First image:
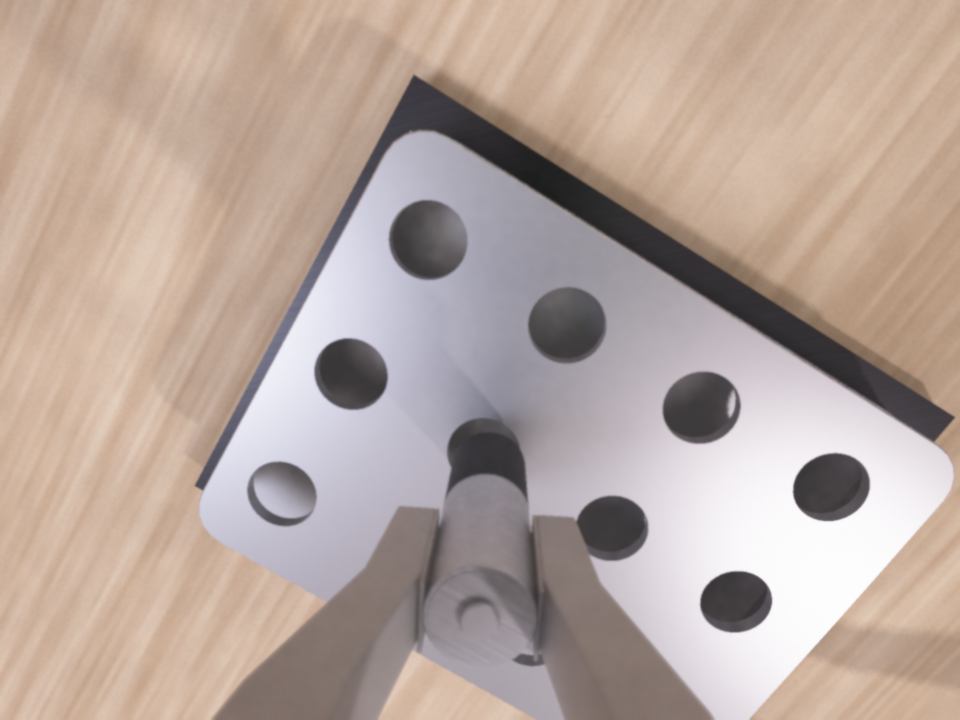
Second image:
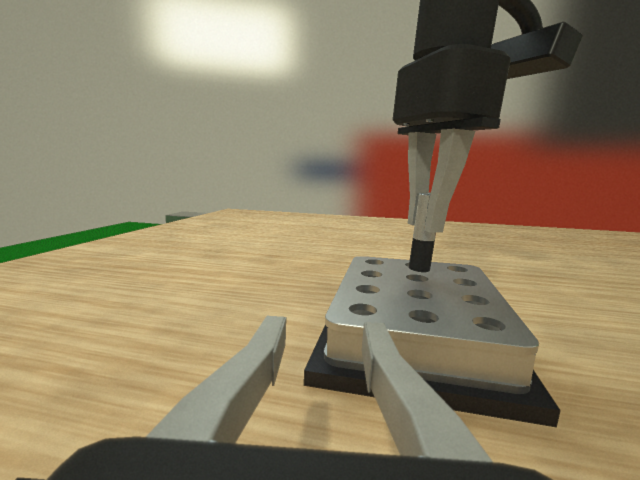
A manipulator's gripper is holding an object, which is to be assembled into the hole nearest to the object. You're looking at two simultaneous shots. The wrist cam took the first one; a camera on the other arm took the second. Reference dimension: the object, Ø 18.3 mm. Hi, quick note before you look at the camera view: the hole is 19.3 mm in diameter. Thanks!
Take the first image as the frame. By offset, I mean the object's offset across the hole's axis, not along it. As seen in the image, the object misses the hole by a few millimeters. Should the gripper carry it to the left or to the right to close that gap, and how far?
To the left, 2 mm
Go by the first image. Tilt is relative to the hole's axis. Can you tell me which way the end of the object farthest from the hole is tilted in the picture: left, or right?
Right
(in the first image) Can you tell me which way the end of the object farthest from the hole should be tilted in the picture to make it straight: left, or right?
Left
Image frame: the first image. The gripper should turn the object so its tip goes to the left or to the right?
So the tip goes to the right.
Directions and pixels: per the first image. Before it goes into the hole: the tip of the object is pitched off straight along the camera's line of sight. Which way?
Away from the lens
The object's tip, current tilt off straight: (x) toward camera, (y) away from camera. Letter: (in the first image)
y
